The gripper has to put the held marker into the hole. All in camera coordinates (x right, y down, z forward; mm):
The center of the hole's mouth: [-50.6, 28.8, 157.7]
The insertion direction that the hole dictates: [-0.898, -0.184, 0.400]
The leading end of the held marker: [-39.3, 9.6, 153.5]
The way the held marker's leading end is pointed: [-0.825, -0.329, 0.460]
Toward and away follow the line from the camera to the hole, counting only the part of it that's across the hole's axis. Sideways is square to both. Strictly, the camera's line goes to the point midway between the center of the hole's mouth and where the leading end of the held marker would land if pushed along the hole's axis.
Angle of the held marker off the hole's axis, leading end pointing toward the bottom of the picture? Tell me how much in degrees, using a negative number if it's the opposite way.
-10
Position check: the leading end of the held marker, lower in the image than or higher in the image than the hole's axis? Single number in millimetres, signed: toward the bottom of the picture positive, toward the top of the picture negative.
-20
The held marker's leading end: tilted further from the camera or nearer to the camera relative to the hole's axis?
Further
